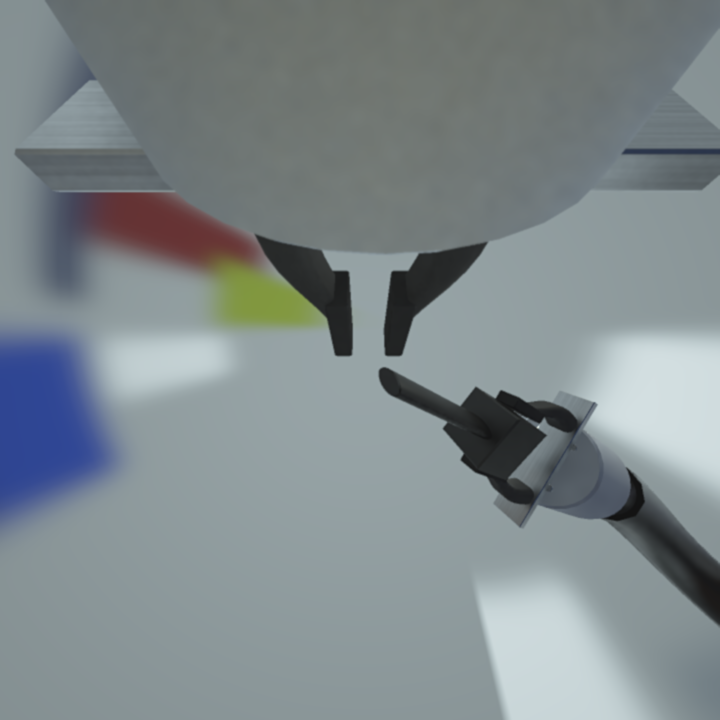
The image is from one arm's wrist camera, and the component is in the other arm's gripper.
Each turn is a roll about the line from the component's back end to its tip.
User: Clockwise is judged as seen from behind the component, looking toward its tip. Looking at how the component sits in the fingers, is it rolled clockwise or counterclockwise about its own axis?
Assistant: Counterclockwise
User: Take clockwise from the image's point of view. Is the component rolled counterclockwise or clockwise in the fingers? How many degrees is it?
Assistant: 11° clockwise
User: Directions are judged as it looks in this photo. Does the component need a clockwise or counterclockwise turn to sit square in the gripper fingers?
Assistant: Counterclockwise
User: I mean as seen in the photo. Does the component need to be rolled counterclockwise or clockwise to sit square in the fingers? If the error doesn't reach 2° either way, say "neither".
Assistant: Counterclockwise
